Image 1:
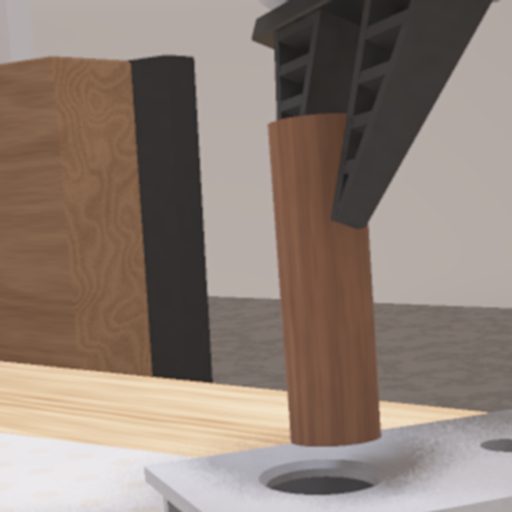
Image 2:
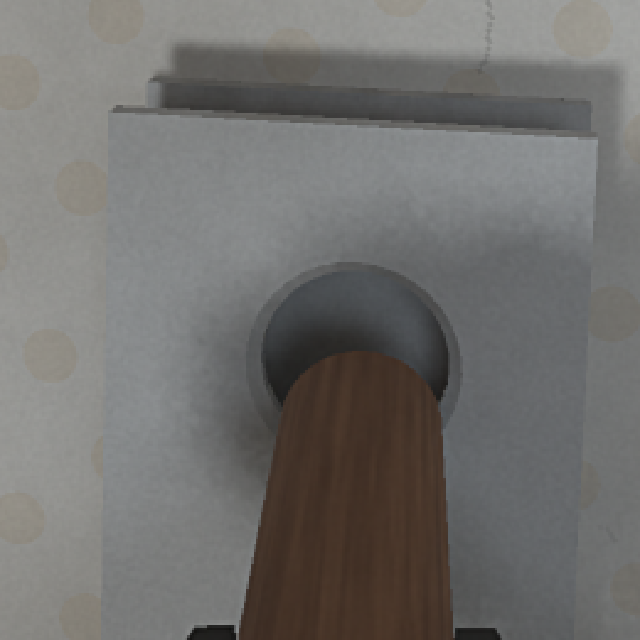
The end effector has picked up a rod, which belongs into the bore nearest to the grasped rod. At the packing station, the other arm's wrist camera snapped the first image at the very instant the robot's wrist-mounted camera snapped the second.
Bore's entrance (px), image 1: (322, 476)
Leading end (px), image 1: (335, 438)
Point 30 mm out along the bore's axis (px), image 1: (317, 335)
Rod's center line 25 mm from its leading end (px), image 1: (327, 321)
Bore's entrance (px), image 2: (353, 367)
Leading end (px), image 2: (360, 428)
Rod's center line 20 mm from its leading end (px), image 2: (355, 513)
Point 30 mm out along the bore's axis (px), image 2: (318, 483)
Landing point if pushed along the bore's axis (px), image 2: (367, 403)
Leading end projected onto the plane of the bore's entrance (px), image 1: (336, 470)
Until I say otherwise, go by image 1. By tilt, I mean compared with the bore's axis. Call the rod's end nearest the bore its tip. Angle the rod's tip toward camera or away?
away
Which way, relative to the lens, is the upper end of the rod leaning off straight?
Away from the lens
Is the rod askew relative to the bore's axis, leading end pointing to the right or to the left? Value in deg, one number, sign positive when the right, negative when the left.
+2
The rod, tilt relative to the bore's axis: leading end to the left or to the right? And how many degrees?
2° right
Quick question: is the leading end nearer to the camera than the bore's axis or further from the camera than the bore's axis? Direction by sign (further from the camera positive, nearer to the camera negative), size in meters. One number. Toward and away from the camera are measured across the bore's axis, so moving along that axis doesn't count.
+0.0037
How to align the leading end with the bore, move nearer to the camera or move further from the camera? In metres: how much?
0.0037 m nearer
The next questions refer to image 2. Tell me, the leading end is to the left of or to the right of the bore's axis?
Right
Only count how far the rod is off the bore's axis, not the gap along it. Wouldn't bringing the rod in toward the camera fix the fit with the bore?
Yes
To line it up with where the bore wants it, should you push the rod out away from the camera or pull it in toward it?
Pull in
